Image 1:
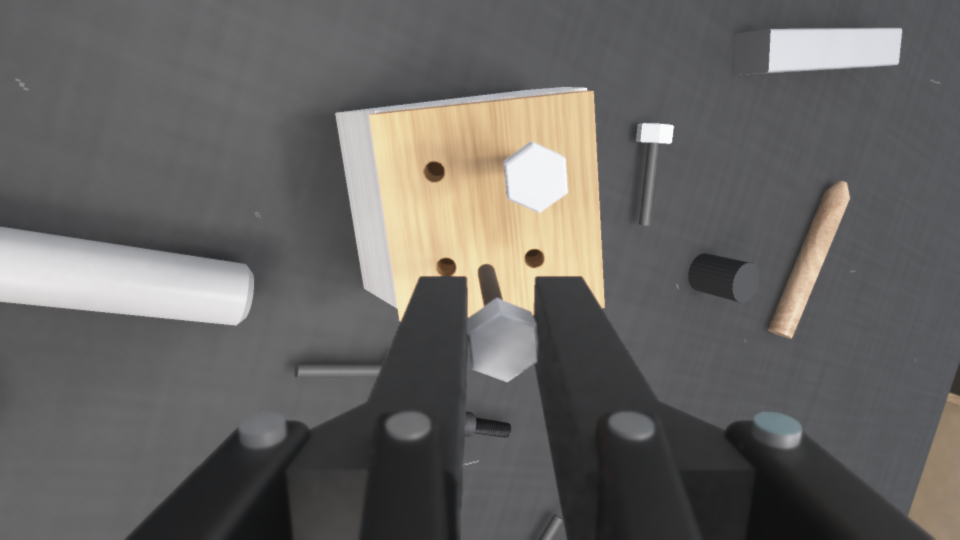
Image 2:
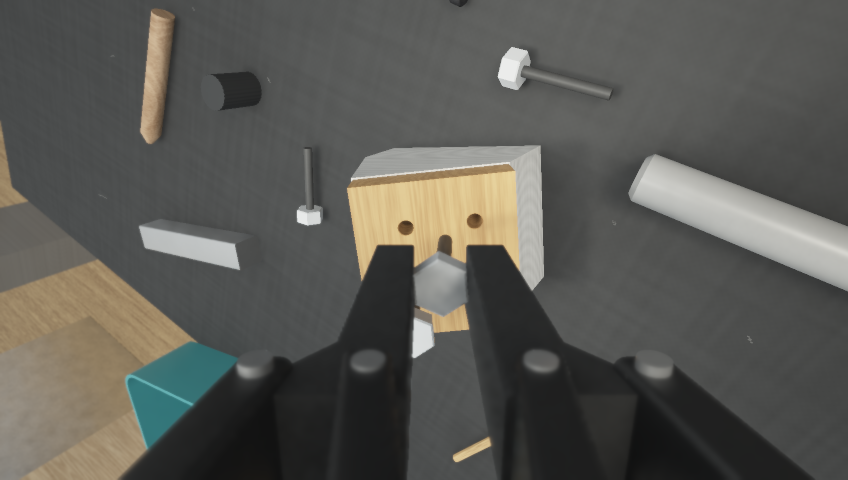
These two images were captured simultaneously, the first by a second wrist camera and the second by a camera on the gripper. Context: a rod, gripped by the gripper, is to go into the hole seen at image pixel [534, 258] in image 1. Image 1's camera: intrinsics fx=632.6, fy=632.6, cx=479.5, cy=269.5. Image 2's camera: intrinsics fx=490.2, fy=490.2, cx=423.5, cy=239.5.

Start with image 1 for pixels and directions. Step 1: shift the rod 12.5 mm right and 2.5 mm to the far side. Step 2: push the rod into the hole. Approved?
Not yet. Swing the rod's tail end 3° left and 4° to the near side, pivoting on its tip. Then make that move, and guide it straight in.
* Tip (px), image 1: (486, 272)
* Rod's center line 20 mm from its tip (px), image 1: (493, 304)
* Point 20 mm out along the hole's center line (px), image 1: (541, 281)
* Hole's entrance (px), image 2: (406, 228)
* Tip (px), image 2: (445, 241)
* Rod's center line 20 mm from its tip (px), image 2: (443, 261)
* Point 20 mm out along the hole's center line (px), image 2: (403, 248)
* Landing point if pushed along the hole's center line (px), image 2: (443, 228)
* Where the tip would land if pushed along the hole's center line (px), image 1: (485, 257)
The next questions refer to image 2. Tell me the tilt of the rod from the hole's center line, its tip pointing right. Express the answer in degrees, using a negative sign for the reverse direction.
4
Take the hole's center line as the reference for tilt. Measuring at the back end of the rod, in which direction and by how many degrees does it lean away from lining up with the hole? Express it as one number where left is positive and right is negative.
+4°
